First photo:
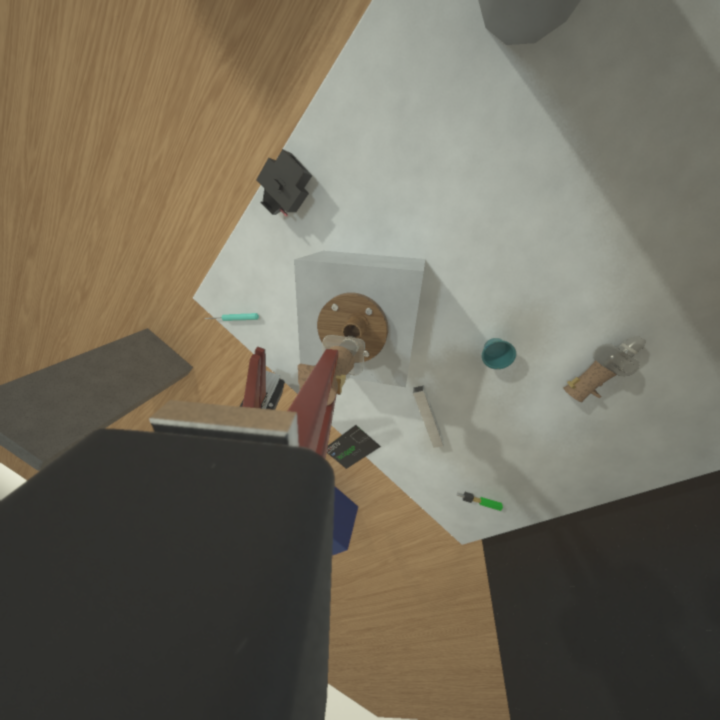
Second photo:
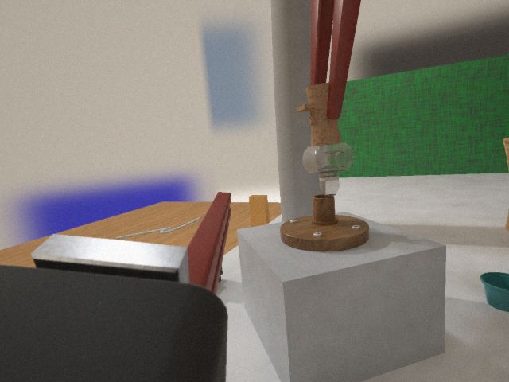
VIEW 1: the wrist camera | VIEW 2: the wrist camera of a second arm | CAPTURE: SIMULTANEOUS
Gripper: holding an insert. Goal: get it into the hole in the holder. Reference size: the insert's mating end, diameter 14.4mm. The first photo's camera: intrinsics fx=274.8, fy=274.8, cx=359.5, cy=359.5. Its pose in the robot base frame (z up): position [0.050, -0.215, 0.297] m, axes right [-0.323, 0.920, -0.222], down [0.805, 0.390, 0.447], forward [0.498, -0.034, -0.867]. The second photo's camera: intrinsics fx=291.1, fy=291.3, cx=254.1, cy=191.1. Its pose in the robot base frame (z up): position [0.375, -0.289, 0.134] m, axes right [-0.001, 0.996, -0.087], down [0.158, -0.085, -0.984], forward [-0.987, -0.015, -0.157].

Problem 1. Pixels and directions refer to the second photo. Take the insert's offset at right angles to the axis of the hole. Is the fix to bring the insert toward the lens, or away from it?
Away from the lens, 5.6 mm.
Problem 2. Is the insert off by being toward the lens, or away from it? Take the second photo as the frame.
Toward the lens, 5.6 mm.
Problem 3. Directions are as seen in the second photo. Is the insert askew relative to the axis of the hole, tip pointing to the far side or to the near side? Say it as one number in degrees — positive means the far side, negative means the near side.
-2
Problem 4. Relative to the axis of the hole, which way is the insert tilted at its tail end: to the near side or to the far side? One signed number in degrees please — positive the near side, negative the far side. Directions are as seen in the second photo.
-2
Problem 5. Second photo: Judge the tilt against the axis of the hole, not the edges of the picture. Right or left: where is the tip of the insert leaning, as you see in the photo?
right
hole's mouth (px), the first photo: (351, 332)
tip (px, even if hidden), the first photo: (353, 342)
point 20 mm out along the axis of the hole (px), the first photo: (345, 342)
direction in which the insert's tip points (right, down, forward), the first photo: [0.23, -0.40, 0.89]
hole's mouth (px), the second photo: (323, 196)
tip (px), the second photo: (330, 195)
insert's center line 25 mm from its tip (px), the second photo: (327, 162)
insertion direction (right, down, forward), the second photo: [0.09, 0.98, 0.16]
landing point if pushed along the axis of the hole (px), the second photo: (330, 197)
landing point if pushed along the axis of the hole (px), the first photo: (353, 341)
